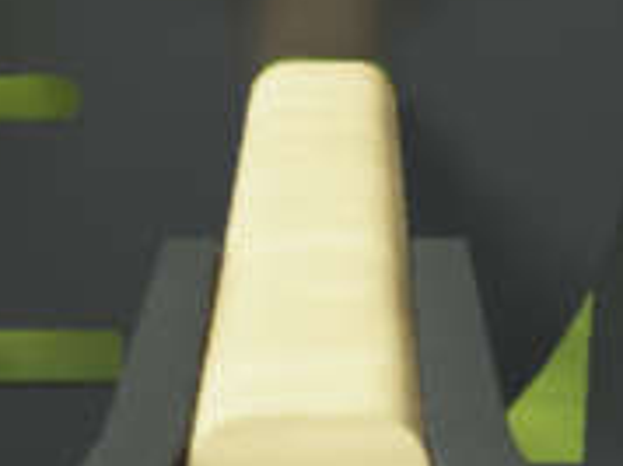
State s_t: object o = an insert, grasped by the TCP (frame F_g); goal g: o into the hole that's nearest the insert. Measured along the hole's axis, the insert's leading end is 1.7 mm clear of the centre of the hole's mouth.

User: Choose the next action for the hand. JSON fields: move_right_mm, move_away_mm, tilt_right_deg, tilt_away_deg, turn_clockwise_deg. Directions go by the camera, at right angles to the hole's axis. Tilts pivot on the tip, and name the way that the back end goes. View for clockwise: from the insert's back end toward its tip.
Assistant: {"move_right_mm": 0.1, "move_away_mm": 0.1, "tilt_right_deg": 0, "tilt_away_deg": 0, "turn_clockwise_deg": 0}
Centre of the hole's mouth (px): x=324, y=98
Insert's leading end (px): x=323, y=102
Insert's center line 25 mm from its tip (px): x=320, y=181
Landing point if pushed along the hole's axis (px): x=323, y=97
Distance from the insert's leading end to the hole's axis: 0.1 mm
